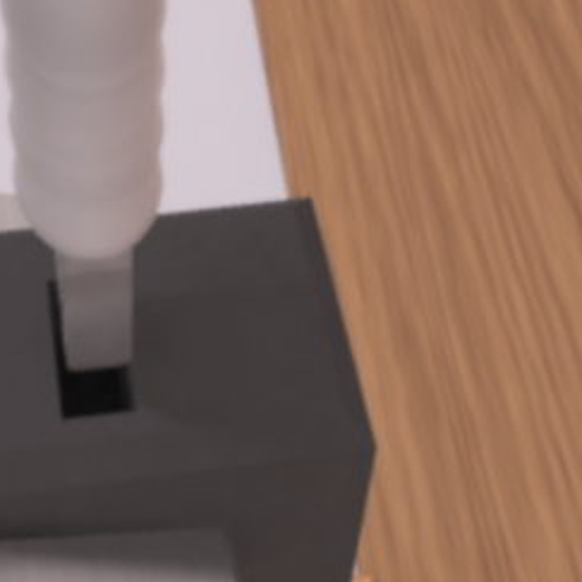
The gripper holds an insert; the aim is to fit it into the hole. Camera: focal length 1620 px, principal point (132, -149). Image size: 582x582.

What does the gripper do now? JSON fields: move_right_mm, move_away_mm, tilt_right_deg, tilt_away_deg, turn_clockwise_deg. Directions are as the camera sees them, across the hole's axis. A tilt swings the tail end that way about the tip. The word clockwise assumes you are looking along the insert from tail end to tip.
{"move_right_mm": -0.2, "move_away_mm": -0.2, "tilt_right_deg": 0, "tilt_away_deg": 0, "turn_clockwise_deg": 0}

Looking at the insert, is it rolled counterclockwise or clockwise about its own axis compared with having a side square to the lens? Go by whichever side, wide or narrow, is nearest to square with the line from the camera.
Counterclockwise

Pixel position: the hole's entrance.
(90, 343)

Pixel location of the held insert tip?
(91, 319)

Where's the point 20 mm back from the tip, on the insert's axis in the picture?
(87, 154)

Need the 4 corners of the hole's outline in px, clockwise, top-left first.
(46, 280), (117, 272), (137, 411), (61, 420)

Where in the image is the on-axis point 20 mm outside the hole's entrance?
(84, 183)

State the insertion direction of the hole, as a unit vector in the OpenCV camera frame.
[0.00, 0.75, 0.66]

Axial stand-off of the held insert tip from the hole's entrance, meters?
0.003 m

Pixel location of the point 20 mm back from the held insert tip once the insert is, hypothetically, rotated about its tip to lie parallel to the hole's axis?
(85, 154)

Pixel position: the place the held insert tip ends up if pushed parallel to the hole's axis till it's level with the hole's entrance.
(92, 341)
